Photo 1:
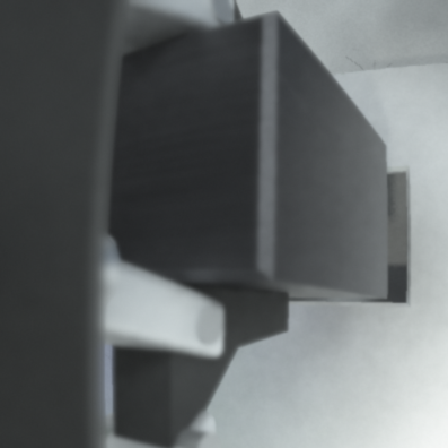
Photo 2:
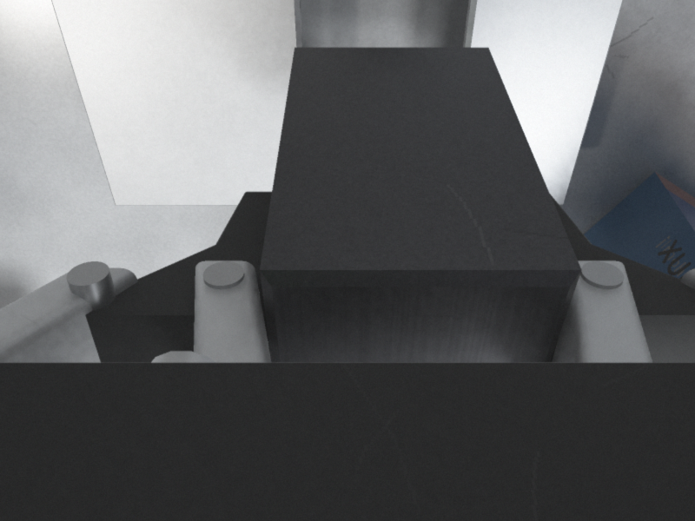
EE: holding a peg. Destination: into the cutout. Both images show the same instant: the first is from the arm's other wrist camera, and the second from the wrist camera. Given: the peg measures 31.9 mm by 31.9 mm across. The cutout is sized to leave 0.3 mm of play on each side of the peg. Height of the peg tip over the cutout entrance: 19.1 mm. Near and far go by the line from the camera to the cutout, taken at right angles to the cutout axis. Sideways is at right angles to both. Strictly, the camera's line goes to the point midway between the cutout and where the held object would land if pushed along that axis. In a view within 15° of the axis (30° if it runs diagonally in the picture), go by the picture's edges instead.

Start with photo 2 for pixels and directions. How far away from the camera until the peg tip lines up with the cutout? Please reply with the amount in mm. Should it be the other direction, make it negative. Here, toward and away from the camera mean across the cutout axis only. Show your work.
Photo 2: tip at [387, 129], cutout at [382, 81]
Photo 1: tip at [316, 223], cutout at [342, 236]
Let g be the gap along the axis, d the offset away from photo 2's camera, and s the offset to the right in photo 2
s ≈ 0.0 mm
In photo 2 it looks 8.5 mm out along the axis: 0.44 g + 0.9 d = 8.5
In photo 1 it looks 6.3 mm out along the axis: 0.33 g - 0.78 d + 0.53 s = 6.3
Solving: g = 19.2 mm, d = 0.1 mm
Answer: -0.1
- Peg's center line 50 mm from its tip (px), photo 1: [181, 163]
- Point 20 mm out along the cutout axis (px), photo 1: [314, 223]
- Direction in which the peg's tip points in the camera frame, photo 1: [0.45, -0.02, 0.89]
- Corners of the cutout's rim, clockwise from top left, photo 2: [299, 0], [471, 0], [452, 150], [306, 150]
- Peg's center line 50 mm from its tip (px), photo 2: [406, 336]
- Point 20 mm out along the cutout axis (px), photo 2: [387, 131]
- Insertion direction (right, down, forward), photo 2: [0.00, -0.67, 0.75]
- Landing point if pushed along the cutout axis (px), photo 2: [382, 82]
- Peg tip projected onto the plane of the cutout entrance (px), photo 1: [343, 236]
